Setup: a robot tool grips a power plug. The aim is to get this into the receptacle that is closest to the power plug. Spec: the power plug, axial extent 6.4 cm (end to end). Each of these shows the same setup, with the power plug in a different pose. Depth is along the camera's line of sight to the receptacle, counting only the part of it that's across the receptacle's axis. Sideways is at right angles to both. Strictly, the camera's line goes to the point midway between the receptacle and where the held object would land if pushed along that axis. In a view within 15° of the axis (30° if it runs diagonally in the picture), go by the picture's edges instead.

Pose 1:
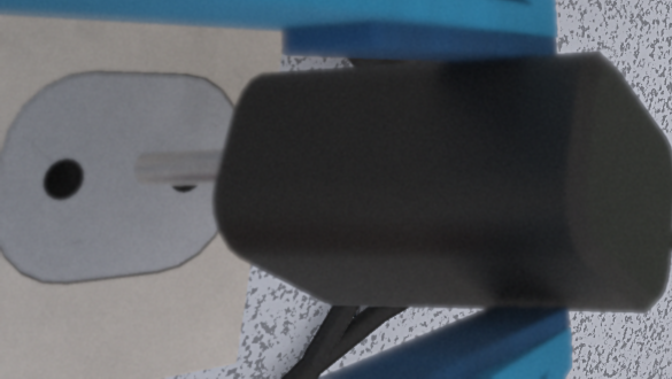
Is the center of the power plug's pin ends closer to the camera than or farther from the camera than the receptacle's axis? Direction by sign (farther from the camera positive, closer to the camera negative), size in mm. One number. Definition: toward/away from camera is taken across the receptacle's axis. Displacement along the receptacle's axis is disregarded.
2.3
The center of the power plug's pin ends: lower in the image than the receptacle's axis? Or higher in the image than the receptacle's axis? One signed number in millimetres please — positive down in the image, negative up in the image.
-1.1
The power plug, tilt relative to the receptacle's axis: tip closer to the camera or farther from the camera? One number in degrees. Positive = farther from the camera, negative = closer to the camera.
-9.4

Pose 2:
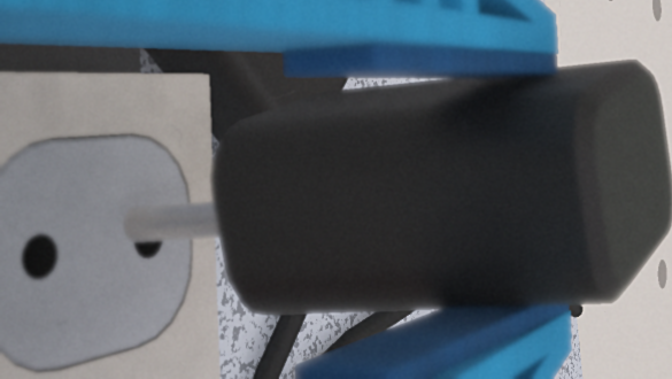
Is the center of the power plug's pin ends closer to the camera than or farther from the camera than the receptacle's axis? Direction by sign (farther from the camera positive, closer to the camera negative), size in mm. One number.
3.9
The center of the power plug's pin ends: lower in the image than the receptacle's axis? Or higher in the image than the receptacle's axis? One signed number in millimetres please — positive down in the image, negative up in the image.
-5.6
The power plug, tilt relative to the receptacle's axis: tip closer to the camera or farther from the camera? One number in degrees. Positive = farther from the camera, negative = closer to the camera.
-4.0

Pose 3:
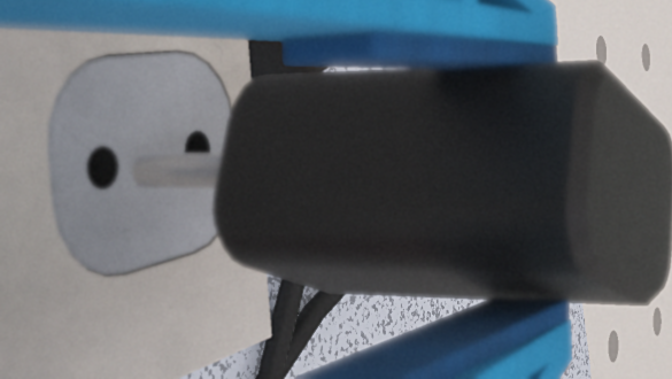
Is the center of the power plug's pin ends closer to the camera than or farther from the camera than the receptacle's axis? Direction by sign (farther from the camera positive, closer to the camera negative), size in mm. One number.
-1.1
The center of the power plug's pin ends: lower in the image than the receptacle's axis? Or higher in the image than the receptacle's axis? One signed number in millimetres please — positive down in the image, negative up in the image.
4.4
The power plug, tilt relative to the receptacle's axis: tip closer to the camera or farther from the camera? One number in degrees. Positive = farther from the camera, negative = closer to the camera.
-0.1

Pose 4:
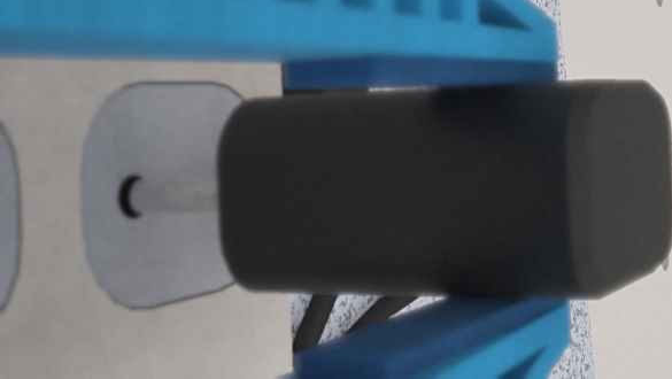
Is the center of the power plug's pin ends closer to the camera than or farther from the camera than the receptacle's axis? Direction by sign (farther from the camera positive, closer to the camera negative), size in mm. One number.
0.0
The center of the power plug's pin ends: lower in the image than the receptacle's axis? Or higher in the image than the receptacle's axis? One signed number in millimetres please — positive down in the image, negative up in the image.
0.0
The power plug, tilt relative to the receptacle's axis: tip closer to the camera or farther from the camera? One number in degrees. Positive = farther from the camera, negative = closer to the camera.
0.0

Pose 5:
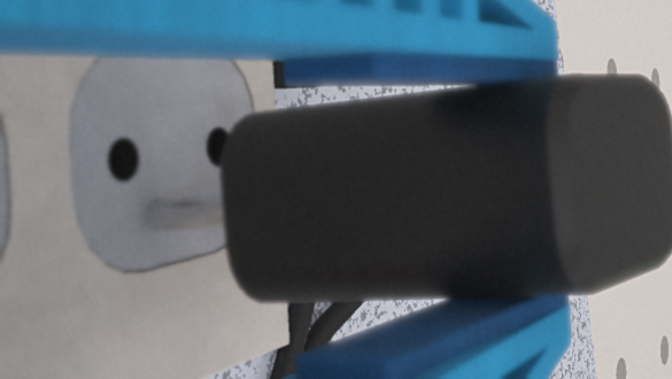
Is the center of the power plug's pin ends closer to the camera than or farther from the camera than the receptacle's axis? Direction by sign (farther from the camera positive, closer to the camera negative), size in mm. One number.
5.6
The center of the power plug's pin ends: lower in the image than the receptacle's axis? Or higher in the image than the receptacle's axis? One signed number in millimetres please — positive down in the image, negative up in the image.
7.6
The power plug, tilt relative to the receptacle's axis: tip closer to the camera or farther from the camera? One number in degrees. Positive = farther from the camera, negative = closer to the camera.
4.6

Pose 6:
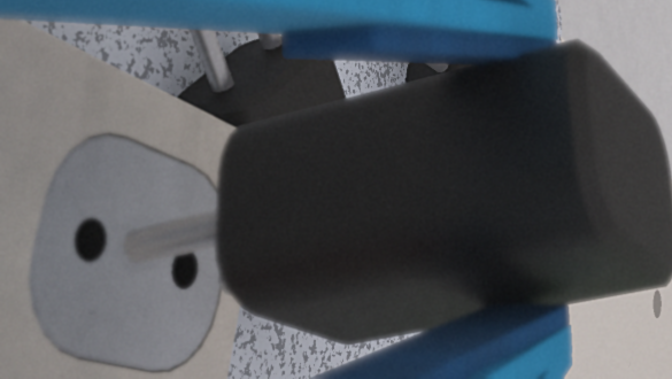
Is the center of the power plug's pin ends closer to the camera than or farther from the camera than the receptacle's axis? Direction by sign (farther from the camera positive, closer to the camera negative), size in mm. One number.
-1.7
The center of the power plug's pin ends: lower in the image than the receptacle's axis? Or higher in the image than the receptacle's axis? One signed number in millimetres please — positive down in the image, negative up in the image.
1.2
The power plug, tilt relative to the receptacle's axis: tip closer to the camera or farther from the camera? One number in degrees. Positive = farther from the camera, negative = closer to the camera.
-2.3

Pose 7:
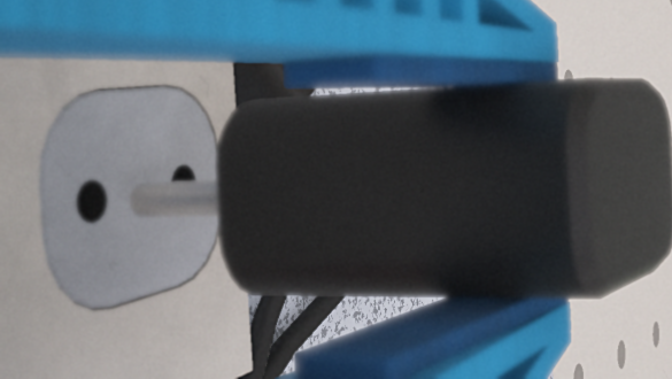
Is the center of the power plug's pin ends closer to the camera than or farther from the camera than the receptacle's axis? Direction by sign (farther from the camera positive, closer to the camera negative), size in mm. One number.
-1.9
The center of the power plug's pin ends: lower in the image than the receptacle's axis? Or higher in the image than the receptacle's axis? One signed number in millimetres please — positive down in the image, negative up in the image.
0.3
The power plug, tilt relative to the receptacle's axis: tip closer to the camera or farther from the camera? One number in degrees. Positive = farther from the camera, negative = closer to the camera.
2.1

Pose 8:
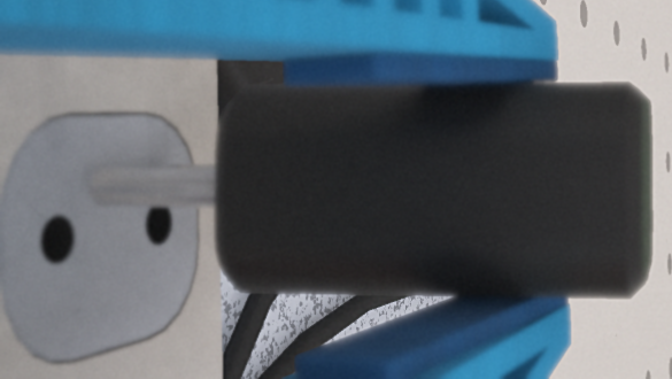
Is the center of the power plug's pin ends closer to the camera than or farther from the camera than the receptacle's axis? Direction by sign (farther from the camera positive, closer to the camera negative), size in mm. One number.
0.1
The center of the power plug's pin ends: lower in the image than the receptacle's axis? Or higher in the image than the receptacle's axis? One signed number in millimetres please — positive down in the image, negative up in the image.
-5.8
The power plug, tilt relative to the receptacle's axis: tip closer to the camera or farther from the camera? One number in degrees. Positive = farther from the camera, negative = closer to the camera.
-10.7
